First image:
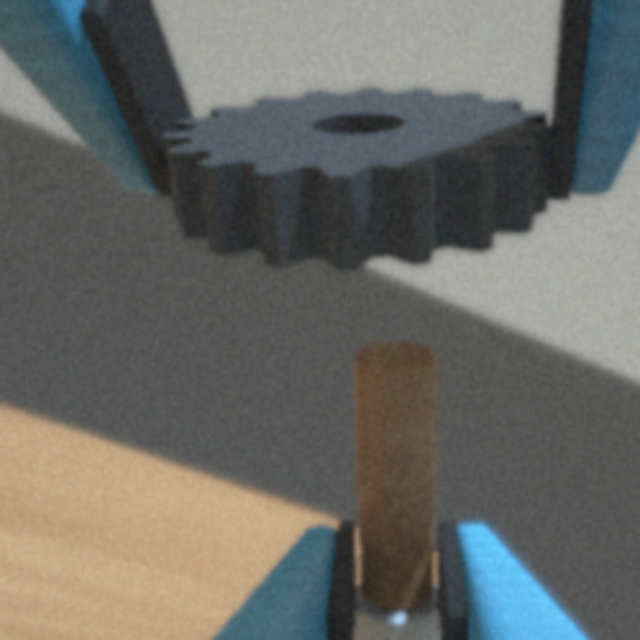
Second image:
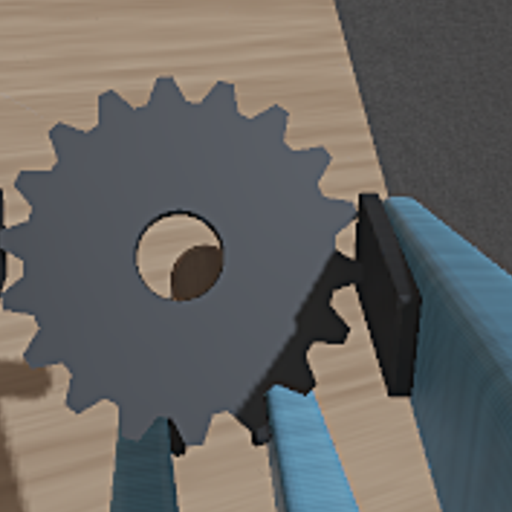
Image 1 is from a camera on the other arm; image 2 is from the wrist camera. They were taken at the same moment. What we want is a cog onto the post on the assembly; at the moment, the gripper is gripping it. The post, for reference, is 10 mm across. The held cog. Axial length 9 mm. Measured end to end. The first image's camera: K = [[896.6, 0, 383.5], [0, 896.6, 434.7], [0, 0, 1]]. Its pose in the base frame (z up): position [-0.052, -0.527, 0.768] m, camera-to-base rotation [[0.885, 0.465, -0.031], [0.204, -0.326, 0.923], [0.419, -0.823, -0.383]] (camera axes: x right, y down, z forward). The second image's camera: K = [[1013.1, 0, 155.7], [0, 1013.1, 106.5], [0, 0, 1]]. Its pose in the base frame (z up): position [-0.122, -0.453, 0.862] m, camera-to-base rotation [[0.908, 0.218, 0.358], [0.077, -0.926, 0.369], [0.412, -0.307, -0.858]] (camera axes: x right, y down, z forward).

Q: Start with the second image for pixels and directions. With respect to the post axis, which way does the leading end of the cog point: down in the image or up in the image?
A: up
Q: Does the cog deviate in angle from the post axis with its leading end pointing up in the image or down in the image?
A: up
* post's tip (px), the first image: (395, 351)
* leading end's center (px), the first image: (361, 204)
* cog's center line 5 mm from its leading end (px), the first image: (359, 160)
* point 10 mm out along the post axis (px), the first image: (394, 269)
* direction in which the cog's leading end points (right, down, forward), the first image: [0.03, 0.85, 0.52]
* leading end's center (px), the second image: (179, 257)
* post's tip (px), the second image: (206, 279)
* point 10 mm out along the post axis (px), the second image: (207, 266)
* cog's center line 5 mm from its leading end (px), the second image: (179, 256)
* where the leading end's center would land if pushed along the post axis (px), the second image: (179, 280)
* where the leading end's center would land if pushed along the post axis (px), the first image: (364, 350)
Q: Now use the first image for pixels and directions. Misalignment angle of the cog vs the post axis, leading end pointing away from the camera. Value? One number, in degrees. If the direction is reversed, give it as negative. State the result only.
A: +9
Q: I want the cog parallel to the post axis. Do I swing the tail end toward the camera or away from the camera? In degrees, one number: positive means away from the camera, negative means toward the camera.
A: +9
